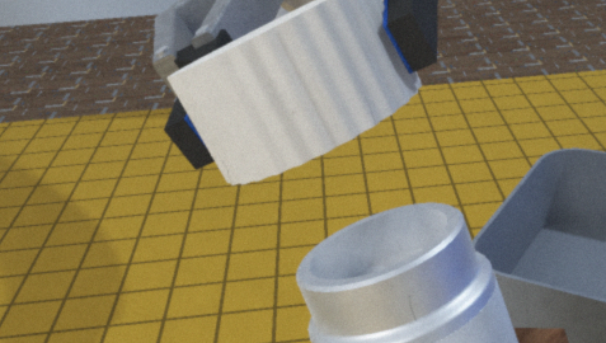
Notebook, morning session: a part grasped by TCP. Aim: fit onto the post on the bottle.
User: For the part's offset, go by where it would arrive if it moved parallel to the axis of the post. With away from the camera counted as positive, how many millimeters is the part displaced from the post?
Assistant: -6.9 mm
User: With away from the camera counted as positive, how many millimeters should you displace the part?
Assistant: 6.9 mm
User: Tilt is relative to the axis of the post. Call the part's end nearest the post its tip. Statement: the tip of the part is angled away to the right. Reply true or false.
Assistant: true
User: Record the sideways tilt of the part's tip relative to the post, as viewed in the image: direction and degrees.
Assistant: Right, 6°
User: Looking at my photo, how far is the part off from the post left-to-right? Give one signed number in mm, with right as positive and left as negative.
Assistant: -2.4 mm
